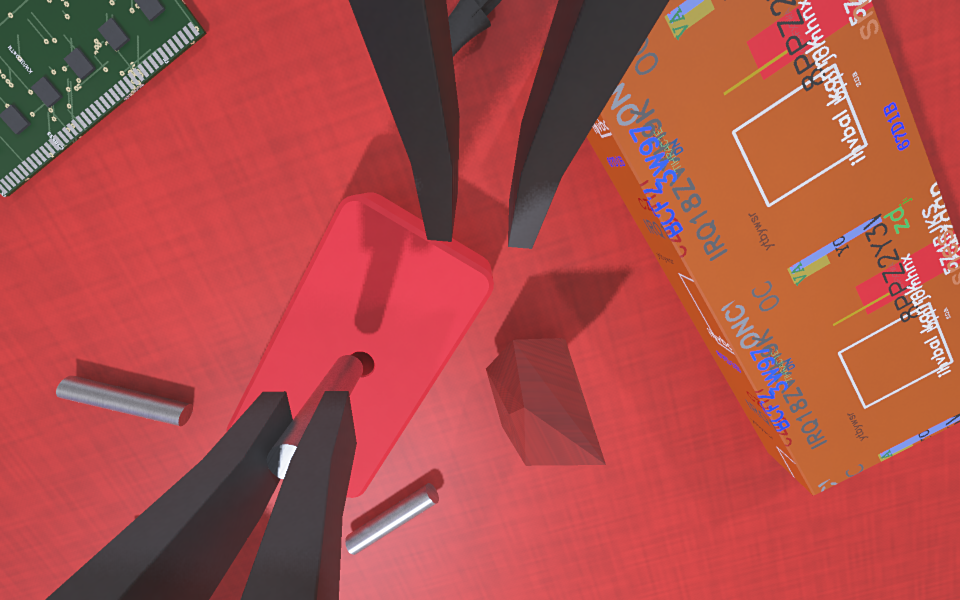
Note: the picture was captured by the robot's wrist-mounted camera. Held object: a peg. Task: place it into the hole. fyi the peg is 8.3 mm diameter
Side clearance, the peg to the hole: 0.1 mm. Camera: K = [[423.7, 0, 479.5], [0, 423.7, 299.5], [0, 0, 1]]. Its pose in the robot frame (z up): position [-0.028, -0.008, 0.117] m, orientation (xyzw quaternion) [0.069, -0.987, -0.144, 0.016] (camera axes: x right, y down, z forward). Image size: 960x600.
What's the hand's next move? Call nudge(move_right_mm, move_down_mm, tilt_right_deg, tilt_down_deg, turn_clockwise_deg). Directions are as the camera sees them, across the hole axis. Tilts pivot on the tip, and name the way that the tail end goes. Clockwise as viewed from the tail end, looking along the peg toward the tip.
nudge(0.3, 3.9, 0, 0, 0)
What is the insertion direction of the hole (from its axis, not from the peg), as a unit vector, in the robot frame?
[0.00, 0.00, -1.00]
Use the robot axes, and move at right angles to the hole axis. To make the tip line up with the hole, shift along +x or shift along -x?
-x
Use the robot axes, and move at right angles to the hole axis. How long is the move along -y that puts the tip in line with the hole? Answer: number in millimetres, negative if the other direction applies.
-3.8
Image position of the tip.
x=348, y=368
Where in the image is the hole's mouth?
x=360, y=364
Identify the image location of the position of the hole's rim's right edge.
x=374, y=364
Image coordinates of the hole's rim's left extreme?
x=347, y=364
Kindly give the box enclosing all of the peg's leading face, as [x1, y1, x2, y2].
[334, 355, 363, 380]
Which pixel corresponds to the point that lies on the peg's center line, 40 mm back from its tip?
x=292, y=456
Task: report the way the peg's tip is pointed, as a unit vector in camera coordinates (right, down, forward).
[-0.01, -0.29, 0.96]
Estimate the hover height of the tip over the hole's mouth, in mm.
10.9 mm
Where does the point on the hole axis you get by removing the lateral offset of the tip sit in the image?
x=351, y=380
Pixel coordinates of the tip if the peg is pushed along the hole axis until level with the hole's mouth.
x=358, y=352
